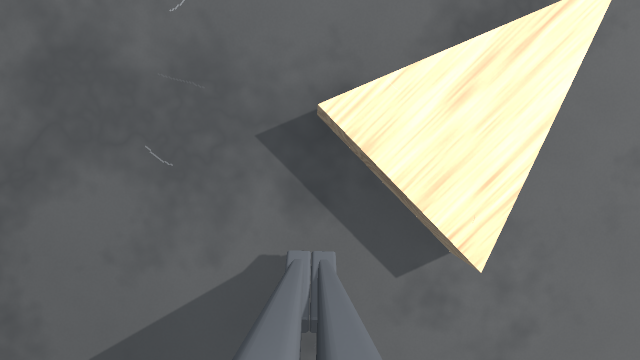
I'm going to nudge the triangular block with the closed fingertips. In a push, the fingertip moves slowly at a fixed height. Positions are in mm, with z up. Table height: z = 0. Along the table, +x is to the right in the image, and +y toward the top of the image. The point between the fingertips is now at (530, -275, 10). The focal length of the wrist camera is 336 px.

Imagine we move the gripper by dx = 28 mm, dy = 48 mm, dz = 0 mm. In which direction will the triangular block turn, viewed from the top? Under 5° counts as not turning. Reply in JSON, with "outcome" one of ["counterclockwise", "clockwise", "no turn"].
{"outcome": "clockwise"}

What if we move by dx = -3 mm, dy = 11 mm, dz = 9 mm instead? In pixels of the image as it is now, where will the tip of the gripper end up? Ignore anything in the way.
(301, 232)
